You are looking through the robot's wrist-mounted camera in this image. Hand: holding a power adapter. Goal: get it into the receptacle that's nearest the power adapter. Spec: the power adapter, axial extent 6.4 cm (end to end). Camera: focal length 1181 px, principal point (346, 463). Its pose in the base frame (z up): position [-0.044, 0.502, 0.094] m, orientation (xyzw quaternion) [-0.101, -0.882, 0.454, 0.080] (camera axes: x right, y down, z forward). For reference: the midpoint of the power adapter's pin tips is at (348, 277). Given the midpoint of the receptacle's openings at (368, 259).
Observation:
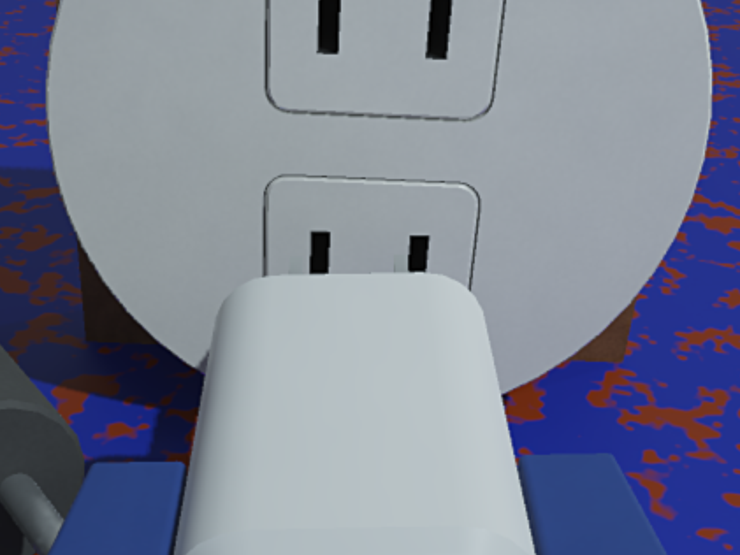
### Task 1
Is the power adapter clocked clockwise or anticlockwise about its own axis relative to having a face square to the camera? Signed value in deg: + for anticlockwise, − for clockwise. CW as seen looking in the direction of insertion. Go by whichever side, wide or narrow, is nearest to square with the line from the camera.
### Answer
0.0
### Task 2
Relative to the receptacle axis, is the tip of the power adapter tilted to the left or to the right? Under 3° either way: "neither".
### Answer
neither
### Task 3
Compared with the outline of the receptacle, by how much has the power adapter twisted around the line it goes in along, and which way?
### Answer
Anticlockwise, 3.9°.
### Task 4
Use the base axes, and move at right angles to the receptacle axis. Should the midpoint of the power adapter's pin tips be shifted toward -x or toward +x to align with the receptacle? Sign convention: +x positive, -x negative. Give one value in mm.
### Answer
-3
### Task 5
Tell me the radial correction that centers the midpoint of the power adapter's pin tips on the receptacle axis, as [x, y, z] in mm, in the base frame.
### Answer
[-2.7, 0.7, -1.2]
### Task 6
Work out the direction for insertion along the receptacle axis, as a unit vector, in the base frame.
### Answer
[-0.24, -0.97, 0.00]
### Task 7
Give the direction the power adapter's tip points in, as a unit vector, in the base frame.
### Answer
[-0.24, -0.97, 0.00]
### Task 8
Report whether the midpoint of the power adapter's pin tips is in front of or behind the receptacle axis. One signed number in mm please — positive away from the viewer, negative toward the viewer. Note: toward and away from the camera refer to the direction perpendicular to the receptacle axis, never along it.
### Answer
-1
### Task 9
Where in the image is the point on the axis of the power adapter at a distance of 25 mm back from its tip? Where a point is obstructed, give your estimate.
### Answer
(350, 382)
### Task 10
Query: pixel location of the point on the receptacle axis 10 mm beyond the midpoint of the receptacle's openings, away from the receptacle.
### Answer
(370, 295)
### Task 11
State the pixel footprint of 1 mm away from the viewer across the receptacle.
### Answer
7.1
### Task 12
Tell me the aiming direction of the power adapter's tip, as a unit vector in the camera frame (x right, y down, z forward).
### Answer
[-0.01, -0.58, 0.82]
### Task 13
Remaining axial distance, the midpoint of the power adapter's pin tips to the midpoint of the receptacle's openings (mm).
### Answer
8 mm
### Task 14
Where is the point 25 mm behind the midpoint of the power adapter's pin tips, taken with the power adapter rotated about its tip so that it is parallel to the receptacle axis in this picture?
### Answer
(350, 382)
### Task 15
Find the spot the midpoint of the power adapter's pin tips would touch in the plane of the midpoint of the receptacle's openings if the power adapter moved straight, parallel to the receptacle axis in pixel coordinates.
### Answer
(347, 250)
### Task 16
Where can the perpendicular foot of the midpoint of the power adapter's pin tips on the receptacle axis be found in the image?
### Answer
(370, 286)
